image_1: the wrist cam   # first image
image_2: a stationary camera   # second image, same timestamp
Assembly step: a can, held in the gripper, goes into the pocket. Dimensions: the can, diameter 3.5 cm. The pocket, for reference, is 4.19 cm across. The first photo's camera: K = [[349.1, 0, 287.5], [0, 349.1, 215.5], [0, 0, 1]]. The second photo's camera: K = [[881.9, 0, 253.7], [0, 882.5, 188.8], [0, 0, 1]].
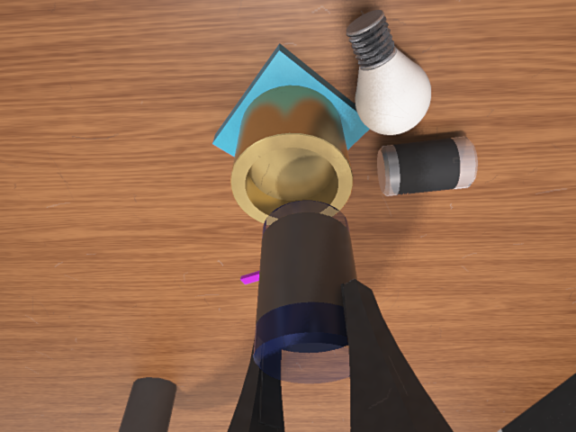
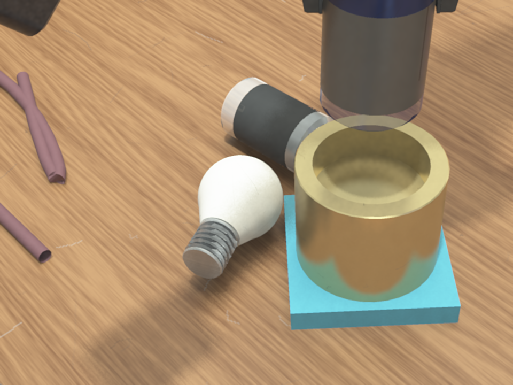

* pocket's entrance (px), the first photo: [291, 187]
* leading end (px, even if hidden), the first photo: [305, 227]
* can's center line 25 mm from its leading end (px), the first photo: [307, 278]
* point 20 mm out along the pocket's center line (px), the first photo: [292, 218]
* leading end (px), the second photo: [370, 103]
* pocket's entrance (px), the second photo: [371, 162]
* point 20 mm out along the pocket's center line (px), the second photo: [373, 119]
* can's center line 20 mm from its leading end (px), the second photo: [374, 54]
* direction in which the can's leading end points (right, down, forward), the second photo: [0.03, 0.73, 0.68]
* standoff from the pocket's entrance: 21.7 mm
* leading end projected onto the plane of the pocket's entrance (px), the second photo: [368, 150]
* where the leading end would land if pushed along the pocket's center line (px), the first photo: [303, 193]
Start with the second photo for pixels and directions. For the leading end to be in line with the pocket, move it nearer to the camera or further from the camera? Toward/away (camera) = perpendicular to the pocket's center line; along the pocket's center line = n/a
nearer
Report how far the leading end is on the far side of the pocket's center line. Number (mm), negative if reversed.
6.5
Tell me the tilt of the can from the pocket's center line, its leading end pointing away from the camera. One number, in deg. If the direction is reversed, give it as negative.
-1
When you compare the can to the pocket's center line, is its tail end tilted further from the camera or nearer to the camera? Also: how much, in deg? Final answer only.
further, 1°
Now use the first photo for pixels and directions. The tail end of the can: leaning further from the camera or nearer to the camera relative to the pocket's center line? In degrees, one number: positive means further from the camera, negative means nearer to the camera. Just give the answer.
1
